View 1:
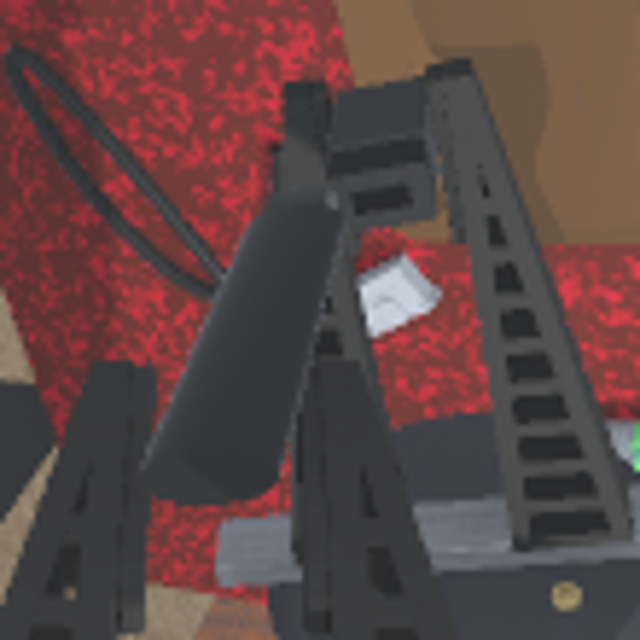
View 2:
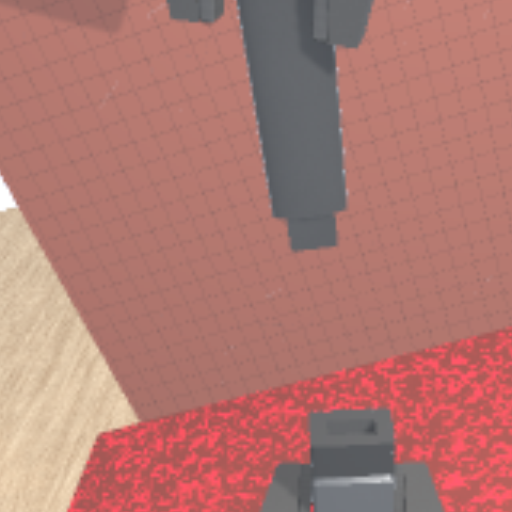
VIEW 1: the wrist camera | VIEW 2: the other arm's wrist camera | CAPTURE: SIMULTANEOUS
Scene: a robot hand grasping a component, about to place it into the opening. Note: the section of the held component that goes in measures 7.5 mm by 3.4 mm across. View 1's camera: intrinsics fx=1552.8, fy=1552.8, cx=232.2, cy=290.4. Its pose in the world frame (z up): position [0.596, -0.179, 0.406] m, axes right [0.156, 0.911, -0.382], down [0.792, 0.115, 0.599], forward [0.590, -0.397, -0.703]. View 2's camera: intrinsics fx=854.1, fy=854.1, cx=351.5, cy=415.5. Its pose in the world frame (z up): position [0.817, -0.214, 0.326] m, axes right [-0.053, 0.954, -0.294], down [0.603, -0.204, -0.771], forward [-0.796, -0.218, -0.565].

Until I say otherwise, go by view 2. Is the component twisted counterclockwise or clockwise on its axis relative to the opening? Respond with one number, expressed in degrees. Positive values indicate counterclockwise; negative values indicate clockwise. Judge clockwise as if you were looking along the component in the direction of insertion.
1
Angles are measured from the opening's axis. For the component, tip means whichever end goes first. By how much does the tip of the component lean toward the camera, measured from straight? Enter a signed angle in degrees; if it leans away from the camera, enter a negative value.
6°
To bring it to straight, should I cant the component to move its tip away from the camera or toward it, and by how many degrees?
Tip away from the camera, 6°
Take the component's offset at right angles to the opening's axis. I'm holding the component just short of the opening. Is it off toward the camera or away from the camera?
It's off away from the camera.
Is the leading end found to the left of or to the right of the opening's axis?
left
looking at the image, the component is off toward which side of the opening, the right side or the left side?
the left side
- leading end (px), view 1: (304, 201)
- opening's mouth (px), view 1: (381, 199)
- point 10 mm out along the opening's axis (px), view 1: (379, 243)
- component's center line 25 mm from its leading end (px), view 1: (262, 321)
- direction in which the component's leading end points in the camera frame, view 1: [0.21, -0.53, 0.82]
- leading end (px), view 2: (314, 245)
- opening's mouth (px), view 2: (351, 426)
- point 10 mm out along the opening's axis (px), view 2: (351, 375)
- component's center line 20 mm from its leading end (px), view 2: (298, 114)
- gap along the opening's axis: 23.5 mm
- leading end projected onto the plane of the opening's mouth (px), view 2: (318, 369)
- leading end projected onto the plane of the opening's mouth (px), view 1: (316, 97)
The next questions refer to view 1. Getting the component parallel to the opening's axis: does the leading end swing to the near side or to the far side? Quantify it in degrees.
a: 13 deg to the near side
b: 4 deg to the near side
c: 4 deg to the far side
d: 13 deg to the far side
b
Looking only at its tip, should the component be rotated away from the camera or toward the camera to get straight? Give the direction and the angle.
Toward the camera, 4°
